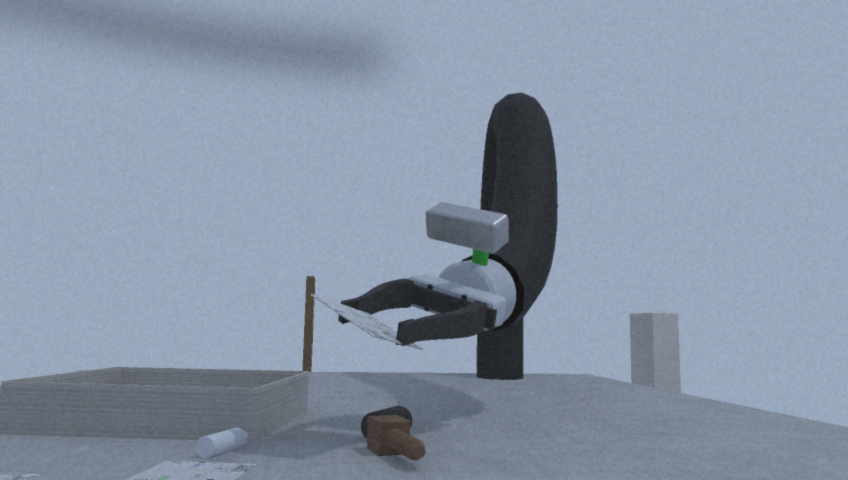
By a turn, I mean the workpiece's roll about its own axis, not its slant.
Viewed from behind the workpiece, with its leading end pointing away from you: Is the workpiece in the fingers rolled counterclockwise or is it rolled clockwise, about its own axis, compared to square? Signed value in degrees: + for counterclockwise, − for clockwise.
+12

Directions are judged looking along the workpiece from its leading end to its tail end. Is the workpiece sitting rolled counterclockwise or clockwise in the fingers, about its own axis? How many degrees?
clockwise, 12°

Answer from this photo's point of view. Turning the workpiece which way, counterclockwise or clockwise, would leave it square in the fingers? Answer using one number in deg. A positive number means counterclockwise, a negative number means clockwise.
+12
